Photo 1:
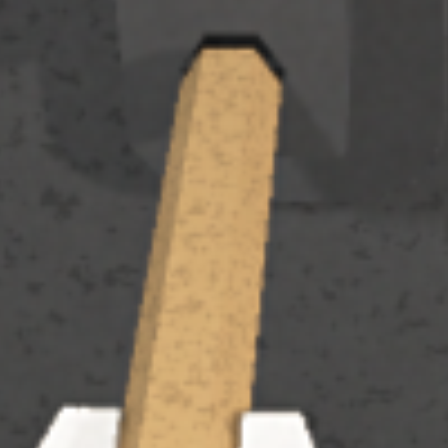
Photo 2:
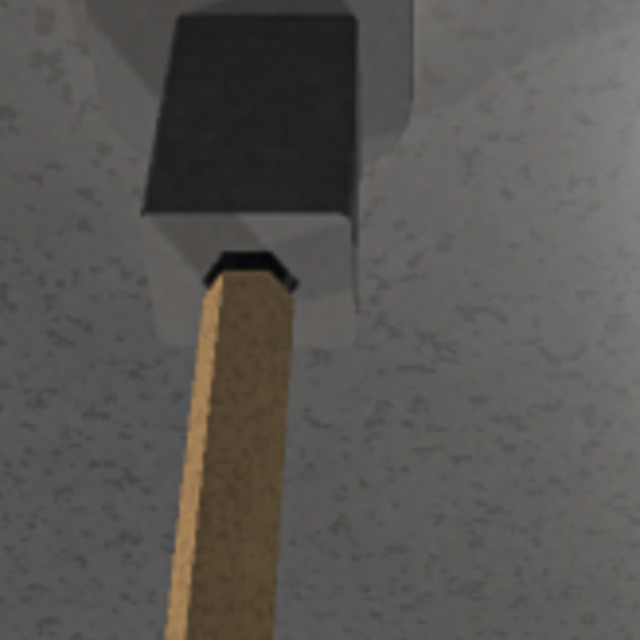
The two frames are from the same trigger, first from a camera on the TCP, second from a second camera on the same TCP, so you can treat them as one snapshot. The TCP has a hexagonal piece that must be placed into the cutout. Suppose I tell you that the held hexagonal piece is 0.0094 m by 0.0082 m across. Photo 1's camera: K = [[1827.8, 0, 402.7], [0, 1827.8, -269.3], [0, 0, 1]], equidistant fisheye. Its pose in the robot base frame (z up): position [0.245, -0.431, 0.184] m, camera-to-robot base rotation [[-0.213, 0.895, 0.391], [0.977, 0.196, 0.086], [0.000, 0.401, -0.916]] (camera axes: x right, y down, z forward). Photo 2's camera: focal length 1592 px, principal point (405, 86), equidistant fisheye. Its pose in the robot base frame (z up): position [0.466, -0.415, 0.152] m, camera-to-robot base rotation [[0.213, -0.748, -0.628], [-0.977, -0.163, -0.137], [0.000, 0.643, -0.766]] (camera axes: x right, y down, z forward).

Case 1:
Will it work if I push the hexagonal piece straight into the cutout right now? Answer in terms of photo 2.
Yes. It's lined up and straight, so guide it straight in.
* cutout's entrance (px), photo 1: (233, 73)
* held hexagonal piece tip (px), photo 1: (230, 85)
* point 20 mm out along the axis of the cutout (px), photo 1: (215, 203)
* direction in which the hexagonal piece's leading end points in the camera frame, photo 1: [0.00, -0.40, 0.92]
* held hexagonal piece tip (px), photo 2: (249, 298)
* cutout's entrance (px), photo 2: (250, 282)
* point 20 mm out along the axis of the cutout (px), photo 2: (236, 436)
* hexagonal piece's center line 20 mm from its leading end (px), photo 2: (235, 455)
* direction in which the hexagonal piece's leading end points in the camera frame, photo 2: [0.00, -0.65, 0.76]
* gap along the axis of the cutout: 2.1 mm
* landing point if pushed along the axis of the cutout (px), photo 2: (250, 283)
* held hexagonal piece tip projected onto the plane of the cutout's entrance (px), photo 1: (232, 72)
